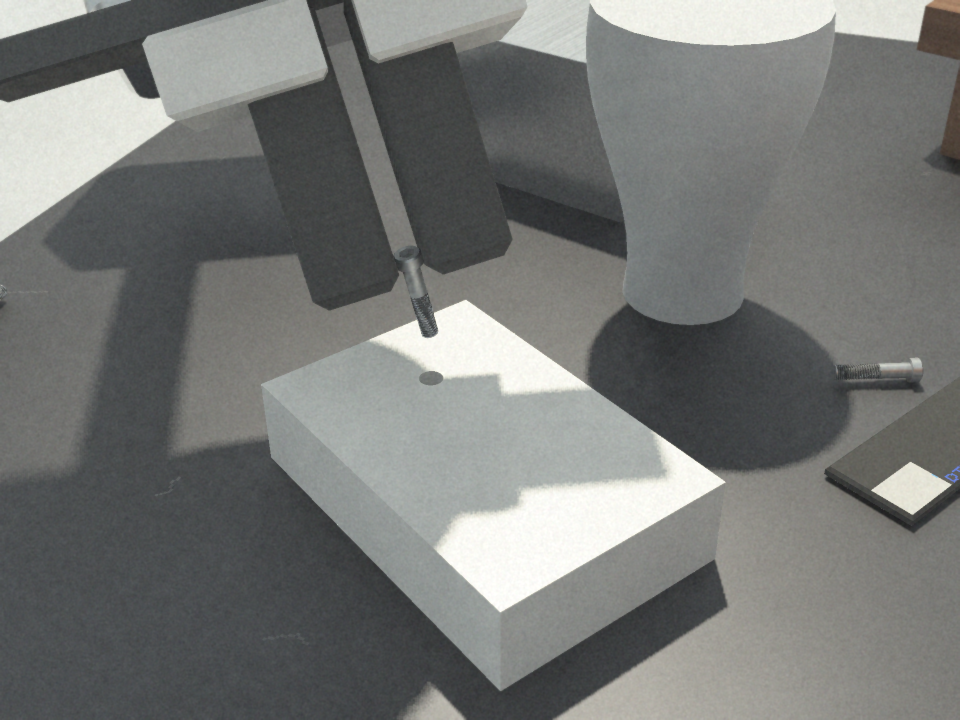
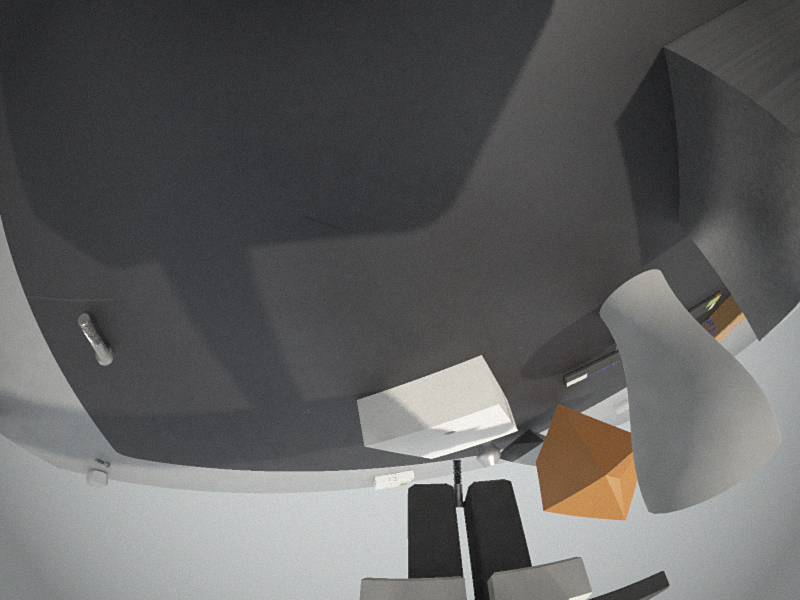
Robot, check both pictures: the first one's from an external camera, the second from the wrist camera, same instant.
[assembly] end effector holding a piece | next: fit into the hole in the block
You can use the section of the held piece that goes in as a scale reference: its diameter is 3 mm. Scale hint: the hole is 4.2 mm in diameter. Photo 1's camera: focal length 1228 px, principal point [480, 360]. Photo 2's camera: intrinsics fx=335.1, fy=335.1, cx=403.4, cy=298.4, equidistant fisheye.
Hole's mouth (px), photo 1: [431, 378]
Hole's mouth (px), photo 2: [449, 432]
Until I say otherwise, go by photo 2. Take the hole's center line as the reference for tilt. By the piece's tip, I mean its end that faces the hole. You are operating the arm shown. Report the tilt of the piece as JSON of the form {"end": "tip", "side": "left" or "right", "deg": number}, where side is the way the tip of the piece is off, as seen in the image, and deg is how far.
{"end": "tip", "side": "right", "deg": 12}
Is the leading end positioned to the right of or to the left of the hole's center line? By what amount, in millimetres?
0.1 mm left
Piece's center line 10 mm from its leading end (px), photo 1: [415, 284]
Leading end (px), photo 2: [456, 459]
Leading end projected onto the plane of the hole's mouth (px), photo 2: [449, 433]
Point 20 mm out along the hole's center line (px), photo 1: [426, 276]
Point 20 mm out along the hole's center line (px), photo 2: [464, 489]
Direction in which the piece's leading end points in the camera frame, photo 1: [0.20, 0.76, 0.62]
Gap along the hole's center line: 9.5 mm
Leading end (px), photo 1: [430, 333]
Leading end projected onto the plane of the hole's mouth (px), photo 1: [432, 380]
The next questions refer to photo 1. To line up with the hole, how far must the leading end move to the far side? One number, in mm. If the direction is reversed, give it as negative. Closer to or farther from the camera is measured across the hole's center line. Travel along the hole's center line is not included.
+0.6
